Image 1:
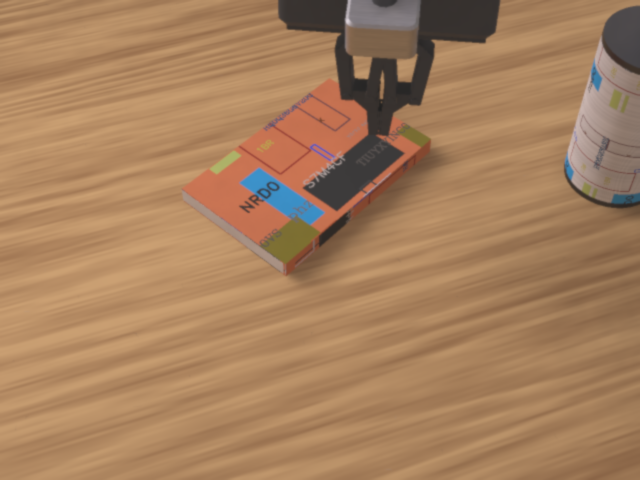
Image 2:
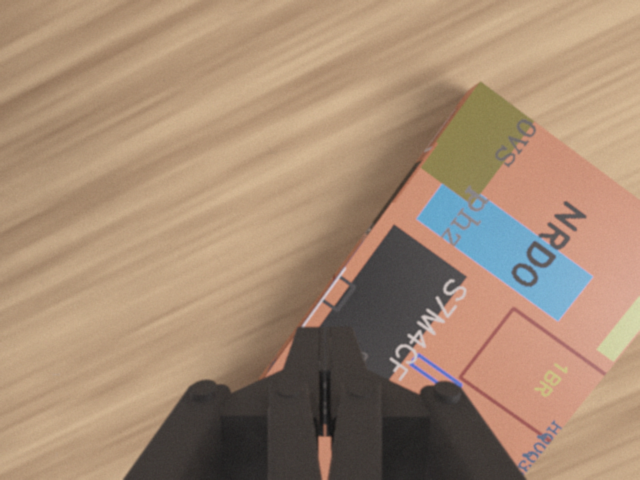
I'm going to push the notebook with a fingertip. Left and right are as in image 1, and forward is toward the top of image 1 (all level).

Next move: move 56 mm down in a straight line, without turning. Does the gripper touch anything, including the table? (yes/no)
yes
